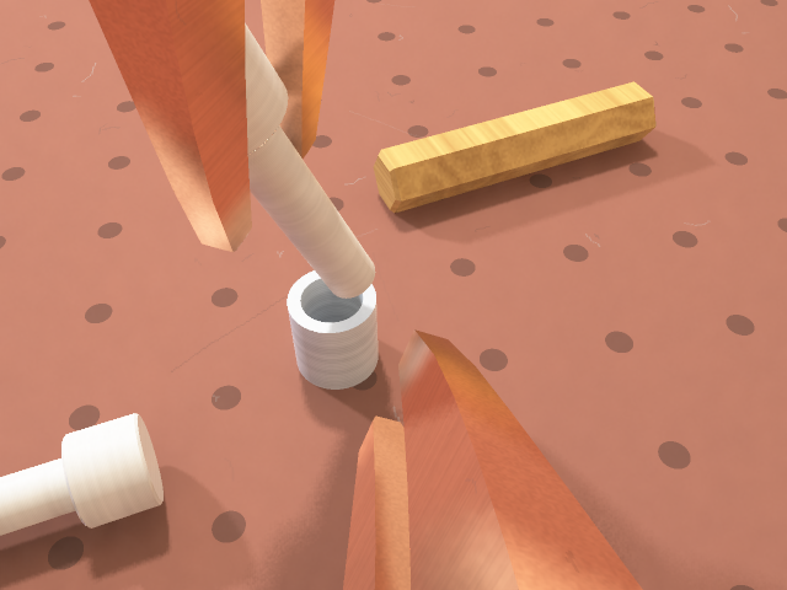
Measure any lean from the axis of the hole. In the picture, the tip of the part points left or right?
right
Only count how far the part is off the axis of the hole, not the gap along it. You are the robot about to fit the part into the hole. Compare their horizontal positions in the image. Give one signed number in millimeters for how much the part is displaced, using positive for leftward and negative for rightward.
-4.5 mm
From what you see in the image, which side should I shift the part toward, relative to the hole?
The left
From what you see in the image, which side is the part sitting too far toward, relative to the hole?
The right
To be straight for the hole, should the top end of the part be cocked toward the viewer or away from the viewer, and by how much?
Away from the viewer, 9°
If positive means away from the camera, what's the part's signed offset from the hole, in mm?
-1.9 mm
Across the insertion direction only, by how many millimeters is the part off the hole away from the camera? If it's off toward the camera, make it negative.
-1.9 mm
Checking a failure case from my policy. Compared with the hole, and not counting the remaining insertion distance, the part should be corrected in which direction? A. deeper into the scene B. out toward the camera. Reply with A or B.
A
